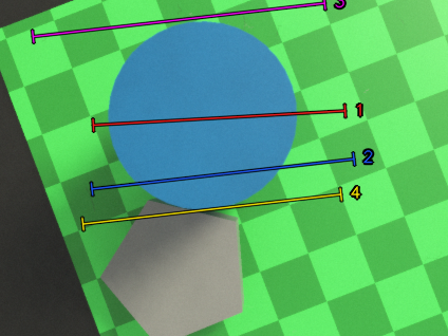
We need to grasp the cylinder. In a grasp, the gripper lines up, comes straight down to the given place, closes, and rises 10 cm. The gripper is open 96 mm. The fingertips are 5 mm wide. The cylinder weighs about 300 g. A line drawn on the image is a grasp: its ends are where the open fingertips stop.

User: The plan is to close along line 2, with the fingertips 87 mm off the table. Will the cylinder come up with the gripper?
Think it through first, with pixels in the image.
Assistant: Open fingertips: (91, 189) and (353, 158)
Way in: clear.
The fingers overlap it by 24 mm from their tips.
They meet a corner or a slope.
That's too steep for friction to hold.
Answer: No.
